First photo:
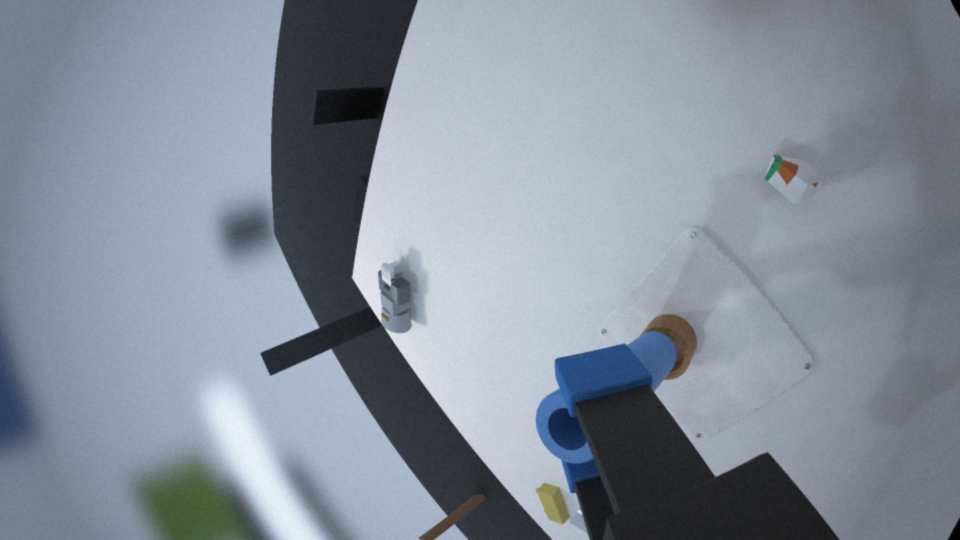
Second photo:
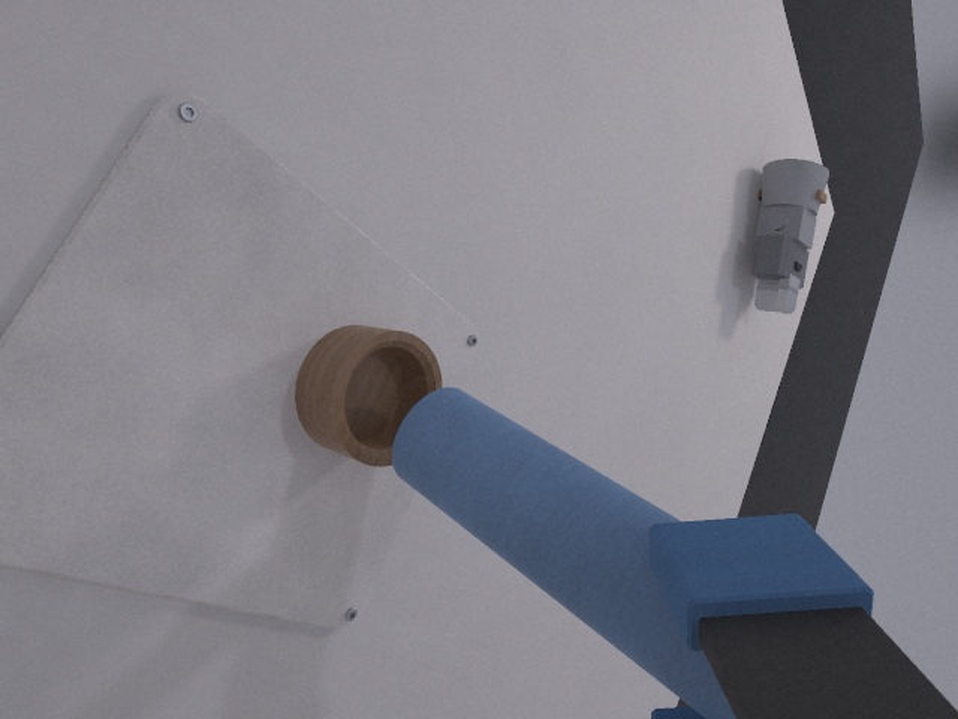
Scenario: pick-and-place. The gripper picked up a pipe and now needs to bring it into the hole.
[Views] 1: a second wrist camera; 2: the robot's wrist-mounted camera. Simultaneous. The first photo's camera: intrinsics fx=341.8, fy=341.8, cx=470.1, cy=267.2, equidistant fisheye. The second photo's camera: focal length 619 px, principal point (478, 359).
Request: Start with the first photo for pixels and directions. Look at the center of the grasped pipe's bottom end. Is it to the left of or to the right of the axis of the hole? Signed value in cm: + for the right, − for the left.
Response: -0.4
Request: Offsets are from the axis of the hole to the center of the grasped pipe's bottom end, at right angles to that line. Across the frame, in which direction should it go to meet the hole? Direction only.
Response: right
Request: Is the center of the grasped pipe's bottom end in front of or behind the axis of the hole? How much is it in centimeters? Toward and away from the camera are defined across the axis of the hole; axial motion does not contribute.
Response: in front, 0.7 cm
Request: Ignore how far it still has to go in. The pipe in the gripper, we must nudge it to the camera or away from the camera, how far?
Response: Away from the camera, 7 mm.
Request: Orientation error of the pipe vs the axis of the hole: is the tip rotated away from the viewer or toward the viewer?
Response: away
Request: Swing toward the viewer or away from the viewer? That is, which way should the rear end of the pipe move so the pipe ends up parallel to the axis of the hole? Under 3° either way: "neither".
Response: away
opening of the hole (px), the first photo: (662, 354)
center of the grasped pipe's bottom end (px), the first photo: (653, 355)
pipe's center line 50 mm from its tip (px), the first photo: (621, 384)
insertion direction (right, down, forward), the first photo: [0.72, -0.30, 0.63]
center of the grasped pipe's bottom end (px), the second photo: (433, 435)
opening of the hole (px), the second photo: (392, 399)
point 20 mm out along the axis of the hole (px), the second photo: (443, 413)
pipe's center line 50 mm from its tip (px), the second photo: (593, 544)
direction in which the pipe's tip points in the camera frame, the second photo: [-0.70, -0.38, 0.60]
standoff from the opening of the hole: 1.4 cm
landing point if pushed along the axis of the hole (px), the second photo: (399, 424)
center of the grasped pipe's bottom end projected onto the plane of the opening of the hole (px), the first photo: (661, 343)
